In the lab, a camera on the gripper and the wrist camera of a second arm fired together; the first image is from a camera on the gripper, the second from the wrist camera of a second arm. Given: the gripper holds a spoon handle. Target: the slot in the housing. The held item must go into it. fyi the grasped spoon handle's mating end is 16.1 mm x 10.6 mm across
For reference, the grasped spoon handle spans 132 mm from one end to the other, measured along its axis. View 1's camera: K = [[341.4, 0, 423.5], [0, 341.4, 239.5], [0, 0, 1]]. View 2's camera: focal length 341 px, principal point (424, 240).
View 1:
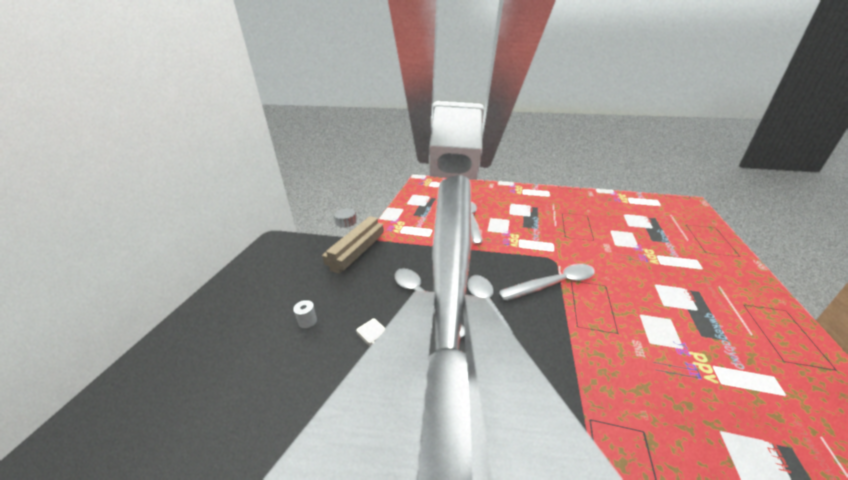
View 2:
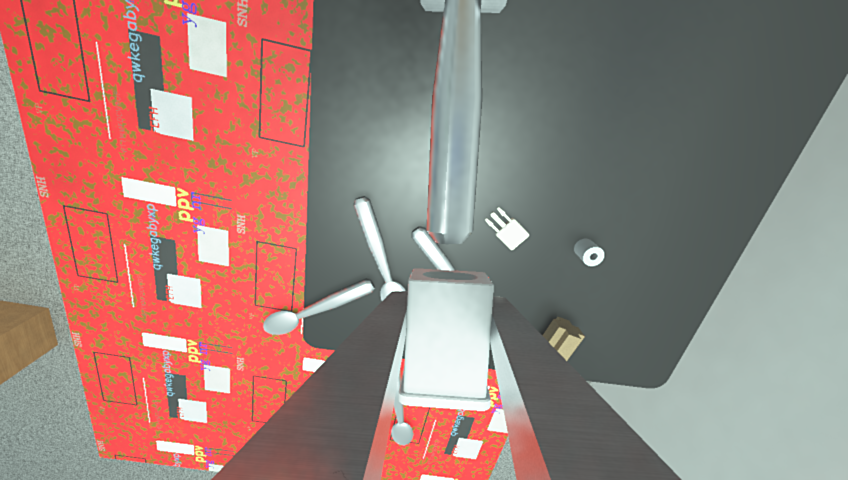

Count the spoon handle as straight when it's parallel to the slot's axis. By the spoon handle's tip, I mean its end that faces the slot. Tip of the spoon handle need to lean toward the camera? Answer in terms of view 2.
Yes
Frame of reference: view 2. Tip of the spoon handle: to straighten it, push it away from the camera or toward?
Toward
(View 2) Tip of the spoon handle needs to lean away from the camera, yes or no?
No
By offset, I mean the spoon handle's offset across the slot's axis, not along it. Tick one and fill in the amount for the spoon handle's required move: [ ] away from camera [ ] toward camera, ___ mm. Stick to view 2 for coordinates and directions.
Toward camera, 2.1 mm
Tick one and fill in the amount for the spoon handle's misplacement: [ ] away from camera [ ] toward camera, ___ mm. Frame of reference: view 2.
Away from camera, 2.1 mm
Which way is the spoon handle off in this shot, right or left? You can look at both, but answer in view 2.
It's off to the left.
